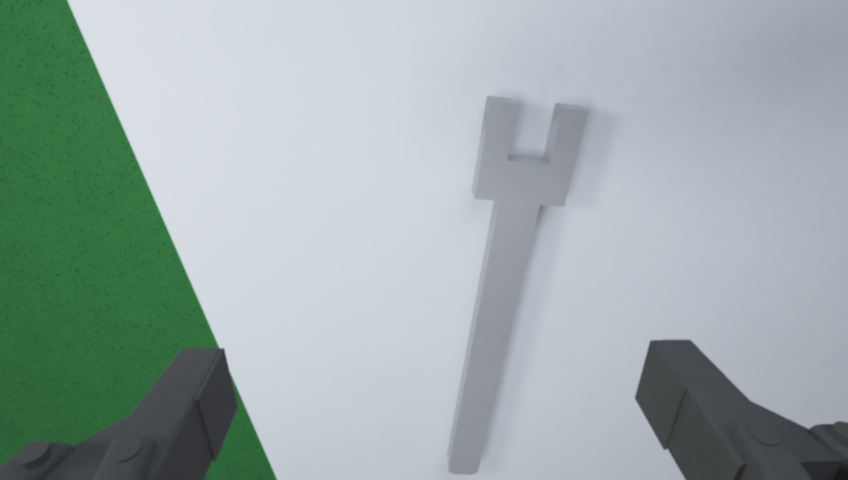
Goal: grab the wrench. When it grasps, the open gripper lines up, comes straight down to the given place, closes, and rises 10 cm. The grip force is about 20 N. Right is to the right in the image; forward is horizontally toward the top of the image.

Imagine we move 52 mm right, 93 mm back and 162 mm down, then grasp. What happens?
It's held firmly, and lifts cleanly.

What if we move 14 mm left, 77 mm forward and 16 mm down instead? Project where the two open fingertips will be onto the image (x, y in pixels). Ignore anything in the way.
[110, 6] and [615, 7]
